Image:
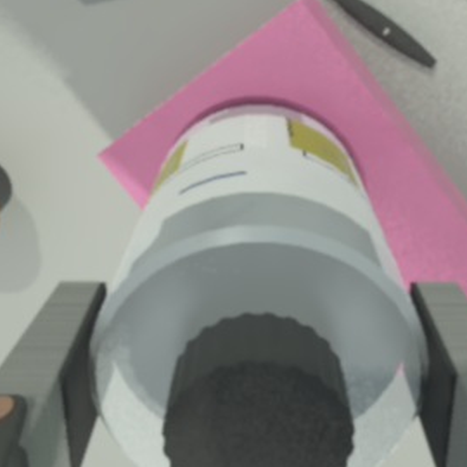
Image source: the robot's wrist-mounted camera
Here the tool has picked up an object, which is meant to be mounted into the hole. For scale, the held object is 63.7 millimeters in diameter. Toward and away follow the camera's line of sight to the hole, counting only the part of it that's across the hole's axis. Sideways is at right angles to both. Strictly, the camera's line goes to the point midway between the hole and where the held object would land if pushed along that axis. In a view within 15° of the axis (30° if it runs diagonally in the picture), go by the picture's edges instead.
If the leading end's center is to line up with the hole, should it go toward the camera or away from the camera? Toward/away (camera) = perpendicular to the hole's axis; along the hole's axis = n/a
Away
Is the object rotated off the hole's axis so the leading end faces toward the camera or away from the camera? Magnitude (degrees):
4° away
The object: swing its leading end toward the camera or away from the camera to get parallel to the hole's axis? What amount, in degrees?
4° toward
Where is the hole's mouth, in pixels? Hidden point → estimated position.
[262, 195]
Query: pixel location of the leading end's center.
[258, 200]
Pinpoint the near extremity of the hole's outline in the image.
[298, 109]
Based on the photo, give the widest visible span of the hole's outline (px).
196
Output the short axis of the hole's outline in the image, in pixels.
174
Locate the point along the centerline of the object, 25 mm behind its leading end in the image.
[258, 240]
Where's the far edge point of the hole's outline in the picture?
[230, 271]
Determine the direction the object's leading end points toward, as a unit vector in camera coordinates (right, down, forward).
[0.00, -0.29, 0.96]
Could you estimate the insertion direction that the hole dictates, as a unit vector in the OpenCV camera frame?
[0.18, -0.29, 0.94]
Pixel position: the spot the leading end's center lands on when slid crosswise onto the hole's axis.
[254, 215]
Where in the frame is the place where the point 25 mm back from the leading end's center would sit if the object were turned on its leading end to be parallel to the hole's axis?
[241, 240]
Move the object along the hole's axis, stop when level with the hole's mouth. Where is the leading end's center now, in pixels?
[266, 181]
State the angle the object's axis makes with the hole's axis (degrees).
11
